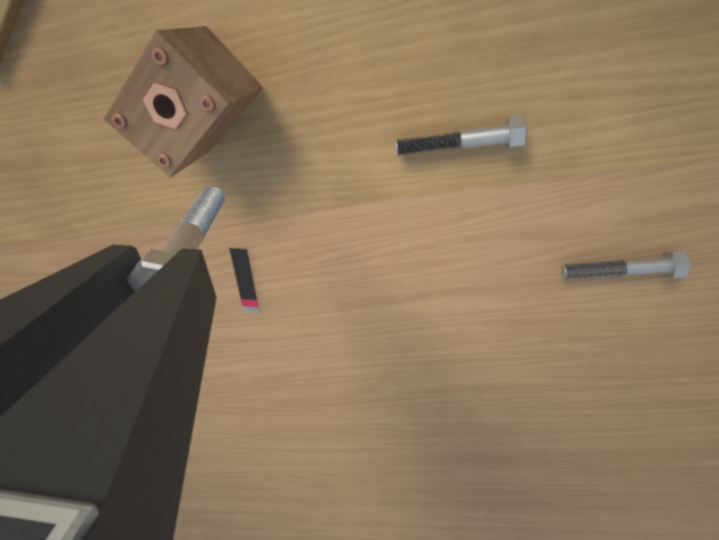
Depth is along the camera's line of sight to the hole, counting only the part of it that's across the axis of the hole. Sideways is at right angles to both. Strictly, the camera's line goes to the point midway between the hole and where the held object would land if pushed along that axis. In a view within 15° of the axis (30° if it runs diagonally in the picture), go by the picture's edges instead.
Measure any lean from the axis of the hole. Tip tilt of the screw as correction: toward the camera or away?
As correction, the tip should be tilted 9° toward the camera.

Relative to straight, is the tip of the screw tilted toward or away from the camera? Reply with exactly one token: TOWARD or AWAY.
AWAY

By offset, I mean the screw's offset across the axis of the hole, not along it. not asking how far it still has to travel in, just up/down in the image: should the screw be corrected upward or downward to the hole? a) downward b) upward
b

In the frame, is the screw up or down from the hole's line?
It's down from the line in the frame.

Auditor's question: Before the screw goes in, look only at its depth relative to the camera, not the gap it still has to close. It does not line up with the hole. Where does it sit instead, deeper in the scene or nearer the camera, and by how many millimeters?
Nearer the camera, 9.8 mm

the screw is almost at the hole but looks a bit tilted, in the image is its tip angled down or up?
its tip is angled up.

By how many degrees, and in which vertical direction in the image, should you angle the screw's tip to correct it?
5° down
